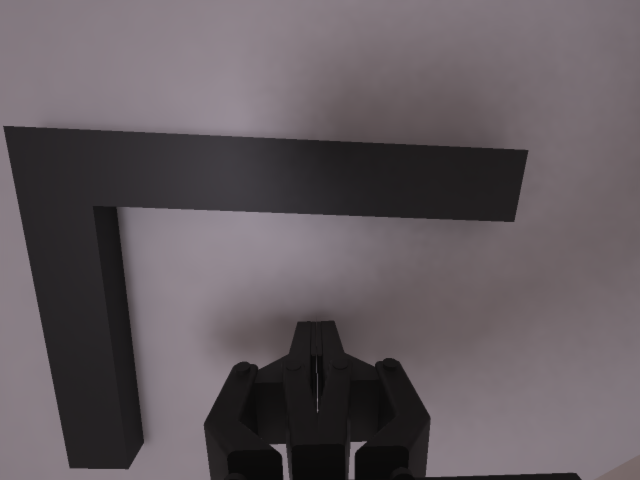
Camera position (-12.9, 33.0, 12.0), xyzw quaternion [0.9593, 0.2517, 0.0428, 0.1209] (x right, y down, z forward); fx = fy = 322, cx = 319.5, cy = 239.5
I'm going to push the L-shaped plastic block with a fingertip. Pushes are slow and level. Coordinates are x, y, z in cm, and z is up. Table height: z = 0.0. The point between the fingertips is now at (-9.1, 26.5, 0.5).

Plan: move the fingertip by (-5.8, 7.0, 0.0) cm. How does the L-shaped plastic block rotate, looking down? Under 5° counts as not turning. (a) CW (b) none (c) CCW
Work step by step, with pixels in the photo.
The push goes from (316, 345) to (267, 107).
In the photo, it goes mostly up.
The center of mass is at (195, 247).
The push's line passes right of the center of mass.
Pushing up, right of the center of mass, turns it counterclockwise.
Answer: c
